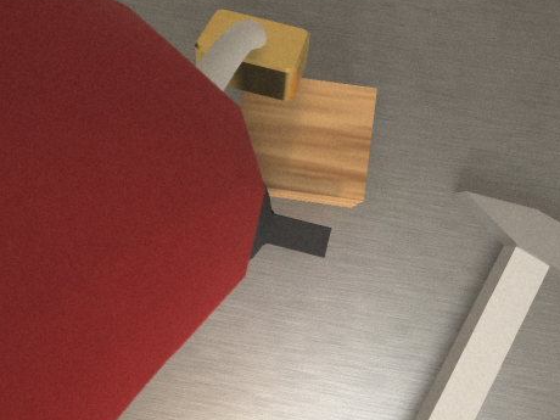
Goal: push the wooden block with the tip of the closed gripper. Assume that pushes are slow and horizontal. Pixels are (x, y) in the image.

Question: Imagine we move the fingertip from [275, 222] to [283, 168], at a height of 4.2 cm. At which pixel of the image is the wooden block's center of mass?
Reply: [304, 146]

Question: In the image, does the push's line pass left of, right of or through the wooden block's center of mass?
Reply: Left of it

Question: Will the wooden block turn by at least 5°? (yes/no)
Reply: yes
